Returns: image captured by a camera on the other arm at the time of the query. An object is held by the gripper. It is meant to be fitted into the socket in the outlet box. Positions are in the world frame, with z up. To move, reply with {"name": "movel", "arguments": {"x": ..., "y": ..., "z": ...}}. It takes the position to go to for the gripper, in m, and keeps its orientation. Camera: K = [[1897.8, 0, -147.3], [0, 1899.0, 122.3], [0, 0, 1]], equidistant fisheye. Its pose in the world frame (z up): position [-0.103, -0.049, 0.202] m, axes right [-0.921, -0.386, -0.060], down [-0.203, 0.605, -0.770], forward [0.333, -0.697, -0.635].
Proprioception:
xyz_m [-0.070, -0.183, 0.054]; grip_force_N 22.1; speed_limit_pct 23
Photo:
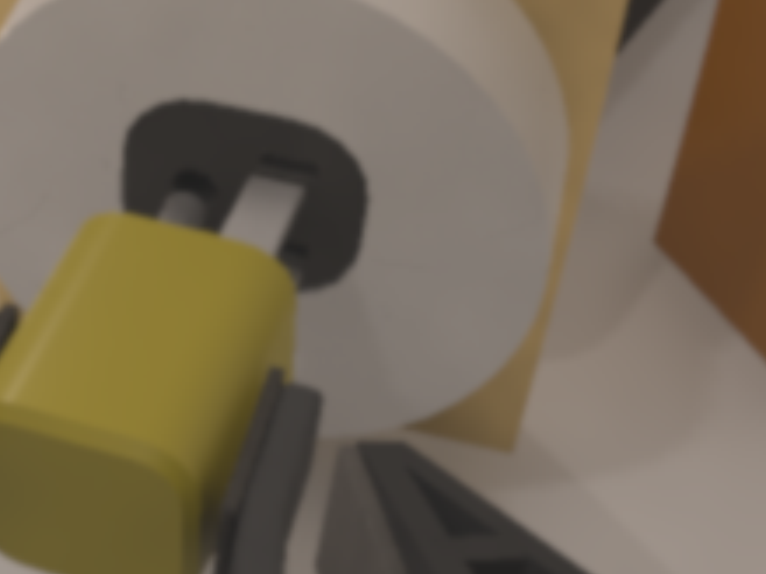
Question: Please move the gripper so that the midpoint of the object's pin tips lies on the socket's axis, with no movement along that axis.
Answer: {"name": "movel", "arguments": {"x": -0.070, "y": -0.183, "z": 0.054}}
